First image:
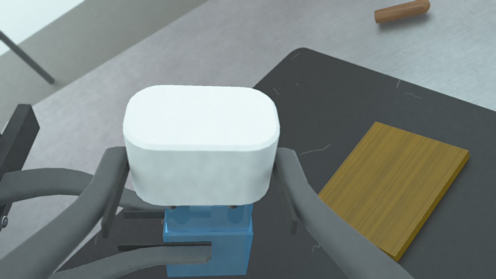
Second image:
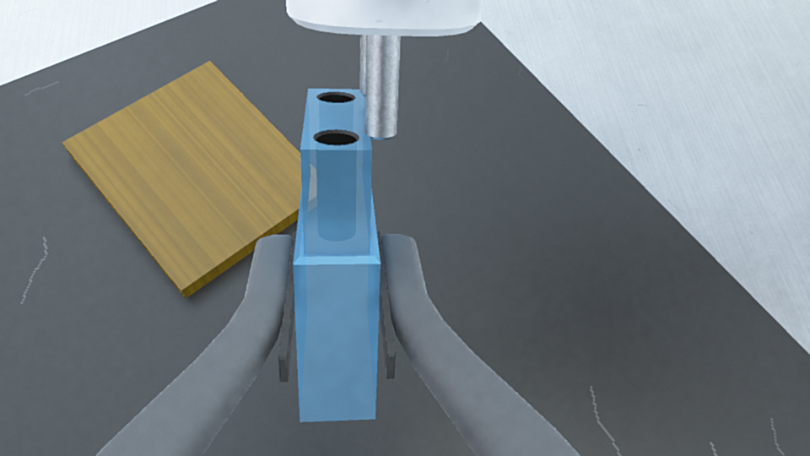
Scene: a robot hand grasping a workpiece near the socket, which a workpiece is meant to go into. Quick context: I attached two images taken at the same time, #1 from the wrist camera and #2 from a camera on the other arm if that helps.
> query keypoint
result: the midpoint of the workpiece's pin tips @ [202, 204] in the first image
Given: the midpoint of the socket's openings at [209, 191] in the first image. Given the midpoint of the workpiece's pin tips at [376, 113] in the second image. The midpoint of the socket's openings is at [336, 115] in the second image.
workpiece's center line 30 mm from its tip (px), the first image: [203, 136]
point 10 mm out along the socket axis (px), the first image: [210, 171]
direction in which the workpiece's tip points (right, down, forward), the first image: [-0.09, 0.71, 0.70]
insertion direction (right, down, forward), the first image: [-0.09, 0.71, 0.70]
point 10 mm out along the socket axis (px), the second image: [335, 49]
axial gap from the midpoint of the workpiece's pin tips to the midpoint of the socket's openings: 1 mm
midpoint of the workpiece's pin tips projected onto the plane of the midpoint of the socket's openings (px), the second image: [376, 121]
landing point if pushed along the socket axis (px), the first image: [202, 206]
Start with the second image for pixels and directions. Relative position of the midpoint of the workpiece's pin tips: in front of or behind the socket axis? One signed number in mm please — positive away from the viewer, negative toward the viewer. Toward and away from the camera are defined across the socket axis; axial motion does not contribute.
-2
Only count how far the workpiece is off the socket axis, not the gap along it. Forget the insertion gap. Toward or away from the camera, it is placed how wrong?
Too much toward the camera
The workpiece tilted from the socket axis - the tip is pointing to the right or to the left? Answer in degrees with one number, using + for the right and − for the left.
0
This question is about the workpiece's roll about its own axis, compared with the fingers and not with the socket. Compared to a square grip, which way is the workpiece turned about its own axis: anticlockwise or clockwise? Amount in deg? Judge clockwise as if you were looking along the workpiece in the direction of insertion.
0 deg
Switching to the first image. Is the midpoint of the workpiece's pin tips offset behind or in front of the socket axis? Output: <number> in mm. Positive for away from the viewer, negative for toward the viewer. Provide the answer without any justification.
-6
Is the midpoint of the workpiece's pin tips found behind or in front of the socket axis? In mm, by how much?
in front, 6 mm
